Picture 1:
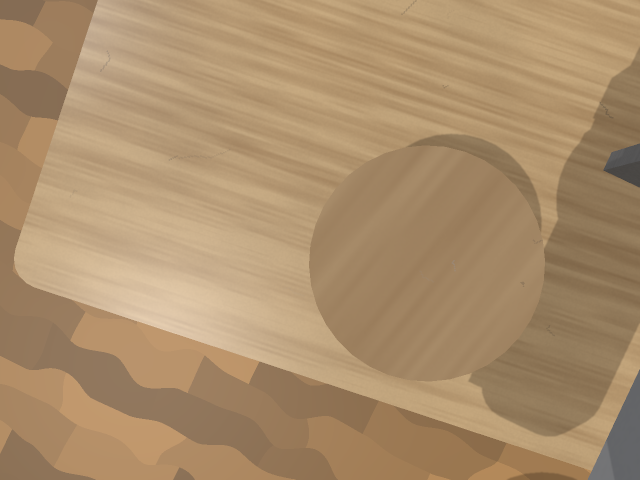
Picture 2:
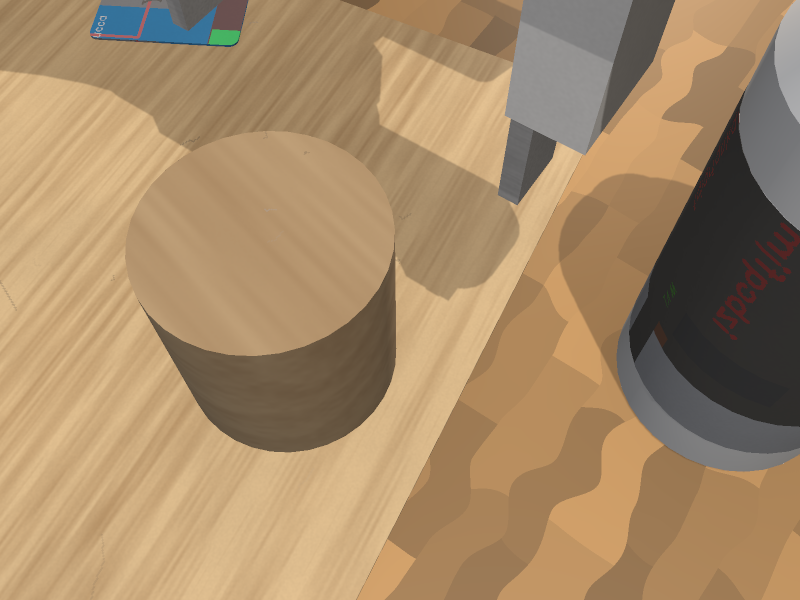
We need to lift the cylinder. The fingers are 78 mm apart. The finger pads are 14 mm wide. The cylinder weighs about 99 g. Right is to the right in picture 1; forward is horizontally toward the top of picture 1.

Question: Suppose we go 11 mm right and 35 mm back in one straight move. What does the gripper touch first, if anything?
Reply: The bottle
